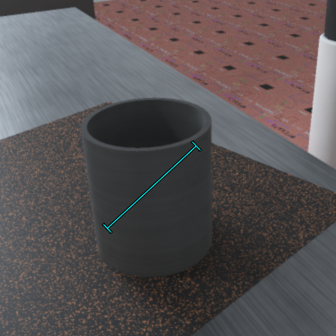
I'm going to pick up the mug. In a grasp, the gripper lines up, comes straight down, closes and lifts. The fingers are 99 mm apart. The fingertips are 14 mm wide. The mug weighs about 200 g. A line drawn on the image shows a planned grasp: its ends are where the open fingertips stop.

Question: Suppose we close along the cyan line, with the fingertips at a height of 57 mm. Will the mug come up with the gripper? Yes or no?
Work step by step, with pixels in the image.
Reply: Open fingertips: [107, 228] and [196, 146]
Way in: a finger hits the mug at [185, 104].
Answer: No
